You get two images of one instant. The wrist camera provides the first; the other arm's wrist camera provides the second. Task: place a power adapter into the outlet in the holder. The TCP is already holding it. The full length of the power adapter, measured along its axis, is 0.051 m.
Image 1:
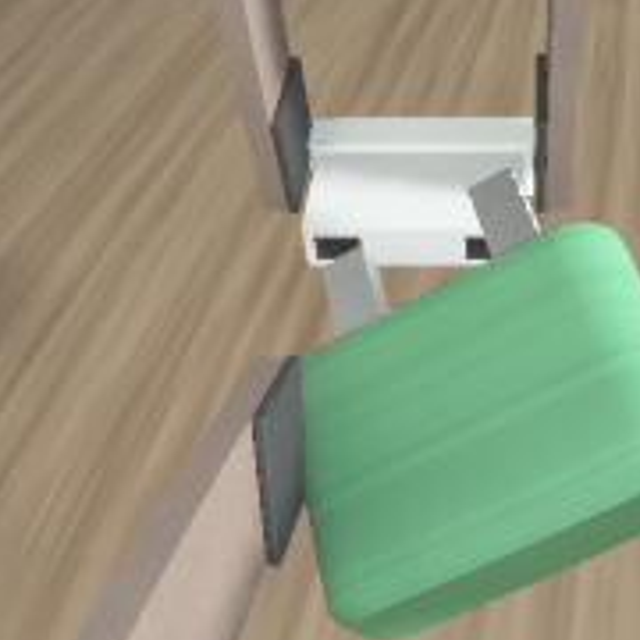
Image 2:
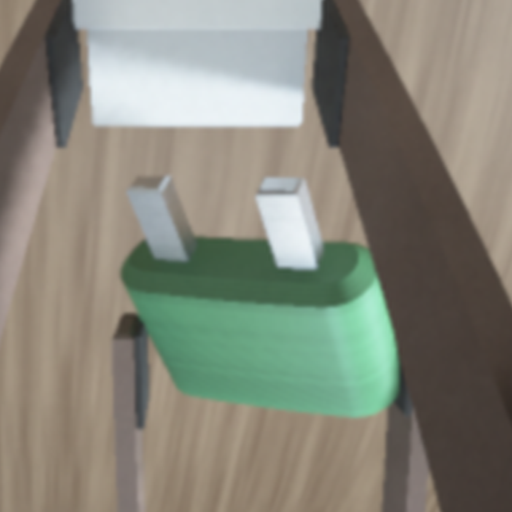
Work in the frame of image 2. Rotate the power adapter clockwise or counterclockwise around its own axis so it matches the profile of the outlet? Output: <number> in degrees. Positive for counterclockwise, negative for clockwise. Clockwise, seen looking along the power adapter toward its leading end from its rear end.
-23
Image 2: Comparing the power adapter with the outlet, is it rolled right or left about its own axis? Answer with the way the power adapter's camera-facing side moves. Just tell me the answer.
Left
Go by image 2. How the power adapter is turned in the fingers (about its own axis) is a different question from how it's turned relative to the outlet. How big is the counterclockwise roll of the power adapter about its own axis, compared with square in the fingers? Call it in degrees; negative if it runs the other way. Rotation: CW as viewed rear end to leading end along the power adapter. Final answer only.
24
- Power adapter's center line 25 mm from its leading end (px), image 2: [251, 296]
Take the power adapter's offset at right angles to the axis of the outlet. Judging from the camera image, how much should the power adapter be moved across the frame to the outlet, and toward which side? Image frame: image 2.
2 mm toward the left
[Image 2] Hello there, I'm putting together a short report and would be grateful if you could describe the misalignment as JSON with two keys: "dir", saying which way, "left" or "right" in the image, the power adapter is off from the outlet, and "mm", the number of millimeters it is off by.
{"dir": "right", "mm": 2}
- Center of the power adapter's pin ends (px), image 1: [419, 223]
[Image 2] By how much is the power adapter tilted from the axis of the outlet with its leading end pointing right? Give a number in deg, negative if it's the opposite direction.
-16
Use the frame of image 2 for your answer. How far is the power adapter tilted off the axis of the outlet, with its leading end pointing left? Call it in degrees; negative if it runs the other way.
16
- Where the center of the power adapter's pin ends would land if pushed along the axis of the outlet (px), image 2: [210, 149]
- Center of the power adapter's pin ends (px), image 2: [210, 183]
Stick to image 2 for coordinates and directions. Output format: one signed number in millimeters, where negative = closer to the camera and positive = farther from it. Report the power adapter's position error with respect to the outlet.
-11
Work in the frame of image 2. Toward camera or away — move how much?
11 mm away from the camera.
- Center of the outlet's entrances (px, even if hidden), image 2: [197, 113]
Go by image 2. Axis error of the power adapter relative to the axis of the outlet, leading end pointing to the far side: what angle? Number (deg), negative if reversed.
-1
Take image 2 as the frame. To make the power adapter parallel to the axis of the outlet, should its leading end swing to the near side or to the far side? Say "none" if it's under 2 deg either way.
none
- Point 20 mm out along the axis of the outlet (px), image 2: [197, 213]
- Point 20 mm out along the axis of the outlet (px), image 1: [402, 357]
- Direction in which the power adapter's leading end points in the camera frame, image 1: [-0.27, -0.76, 0.58]
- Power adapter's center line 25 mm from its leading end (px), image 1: [466, 370]
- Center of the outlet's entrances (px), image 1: [413, 247]
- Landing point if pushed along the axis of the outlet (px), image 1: [422, 192]
